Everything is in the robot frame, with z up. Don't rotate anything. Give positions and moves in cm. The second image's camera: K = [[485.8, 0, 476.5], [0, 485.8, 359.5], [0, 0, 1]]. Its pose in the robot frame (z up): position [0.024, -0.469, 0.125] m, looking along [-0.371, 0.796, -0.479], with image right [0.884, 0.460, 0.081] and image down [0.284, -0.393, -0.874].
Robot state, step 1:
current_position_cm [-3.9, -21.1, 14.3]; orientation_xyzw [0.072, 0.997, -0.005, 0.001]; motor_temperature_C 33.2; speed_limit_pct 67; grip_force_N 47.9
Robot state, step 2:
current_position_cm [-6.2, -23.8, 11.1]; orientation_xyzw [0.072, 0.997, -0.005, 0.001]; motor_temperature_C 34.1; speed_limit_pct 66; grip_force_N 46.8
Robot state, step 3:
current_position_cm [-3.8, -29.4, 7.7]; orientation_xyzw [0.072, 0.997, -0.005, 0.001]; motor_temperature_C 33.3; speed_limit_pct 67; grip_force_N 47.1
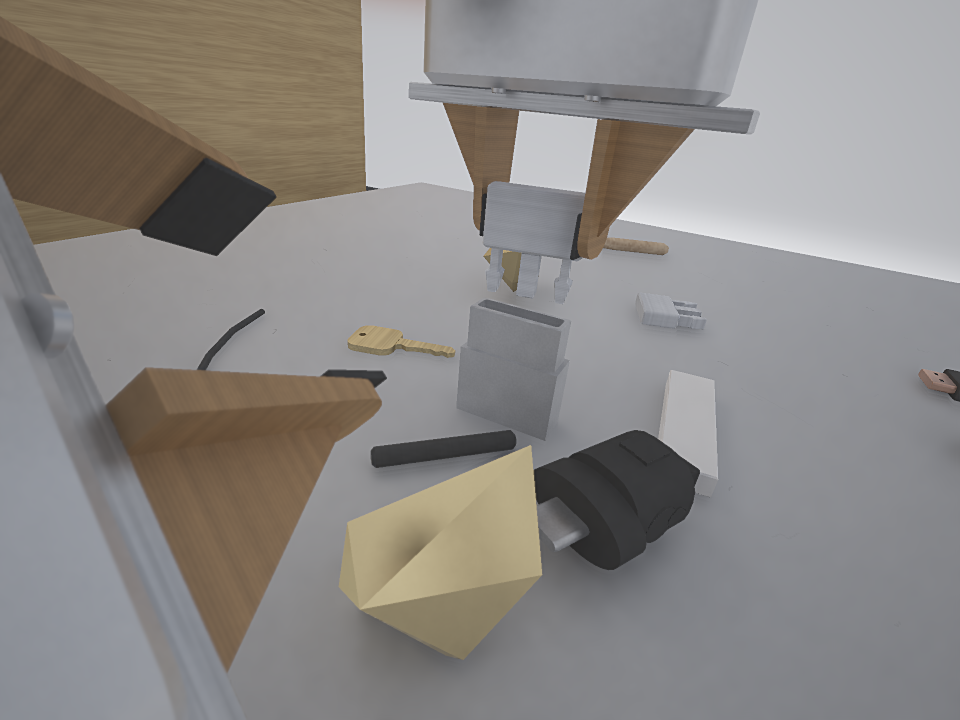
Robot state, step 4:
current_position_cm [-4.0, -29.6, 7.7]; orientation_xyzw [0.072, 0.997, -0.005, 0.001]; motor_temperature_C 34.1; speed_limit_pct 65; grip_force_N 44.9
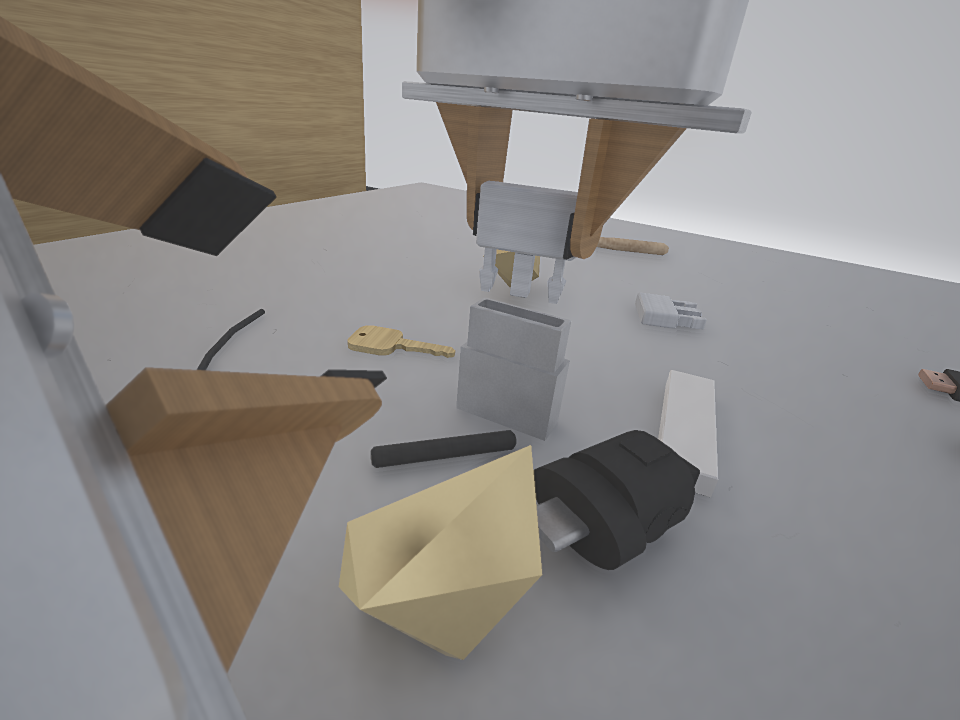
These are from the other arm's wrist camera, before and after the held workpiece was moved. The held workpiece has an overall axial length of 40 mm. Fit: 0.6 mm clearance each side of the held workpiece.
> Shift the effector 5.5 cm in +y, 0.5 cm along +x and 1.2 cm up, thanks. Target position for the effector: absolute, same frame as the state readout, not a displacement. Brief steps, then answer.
Now at [-4.0, -29.6, 7.7]
Move by [0.5, 5.5, 1.2]
x: -4.0 + 0.5 = -3.5
y: -29.6 + 5.5 = -24.1
z: 7.7 + 1.2 = 8.9
So: [-3.5, -24.1, 8.9]
